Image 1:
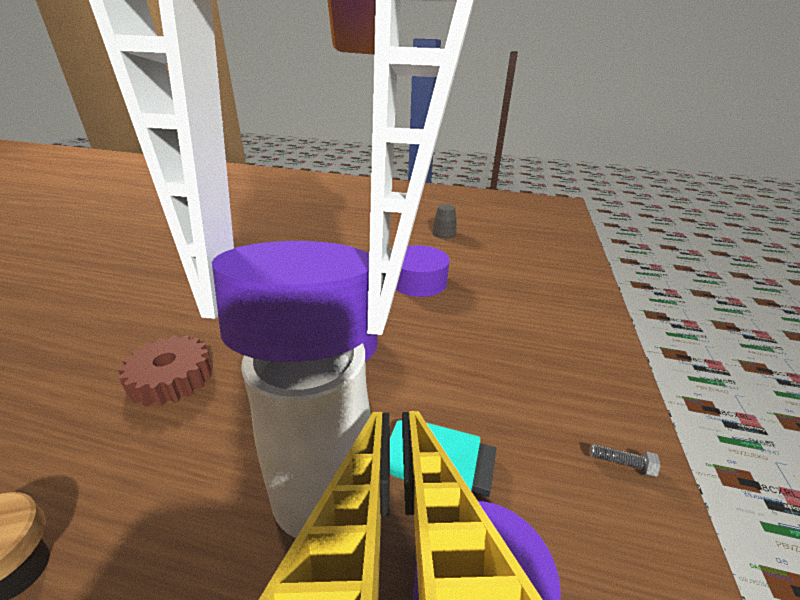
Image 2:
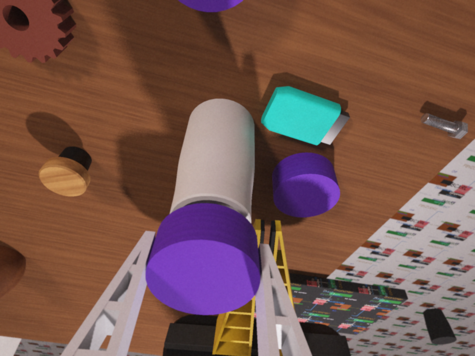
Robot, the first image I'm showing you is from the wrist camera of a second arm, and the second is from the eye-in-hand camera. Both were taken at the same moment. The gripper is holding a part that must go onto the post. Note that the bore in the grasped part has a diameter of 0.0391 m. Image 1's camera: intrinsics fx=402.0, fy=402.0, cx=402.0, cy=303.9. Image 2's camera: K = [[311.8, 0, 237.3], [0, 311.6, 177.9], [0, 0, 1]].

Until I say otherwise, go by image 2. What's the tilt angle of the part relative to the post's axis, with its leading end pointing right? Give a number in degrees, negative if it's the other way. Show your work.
Leading end at (207, 242)
20 mm back along its center line: (203, 280)
If it were straight, that would be at (202, 285)
The difference has a component of 0.5 px right
At about 2.6 px/mm, that's 0.5 / 2.6 = 0.2 mm
Its rear end leans asin(0.2 / 20) = 1° that way, so its leading end points left
Answer: -1
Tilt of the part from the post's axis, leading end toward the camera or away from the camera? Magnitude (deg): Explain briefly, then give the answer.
If it were straight, the part would be seen about 57° from end-on
It's seen about 45° from end-on
Its rear end leans 57 - 45 = 12° toward the camera, so its leading end points away from the camera
Answer: away, 12°
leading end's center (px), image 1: (300, 325)
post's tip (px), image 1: (304, 353)
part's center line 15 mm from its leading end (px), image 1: (298, 277)
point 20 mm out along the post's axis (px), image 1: (297, 299)
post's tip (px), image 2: (210, 222)
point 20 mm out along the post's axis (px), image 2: (205, 260)
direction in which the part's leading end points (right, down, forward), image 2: [0.00, -0.55, 0.83]
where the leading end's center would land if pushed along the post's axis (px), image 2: (209, 222)
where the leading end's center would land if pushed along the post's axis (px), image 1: (304, 353)
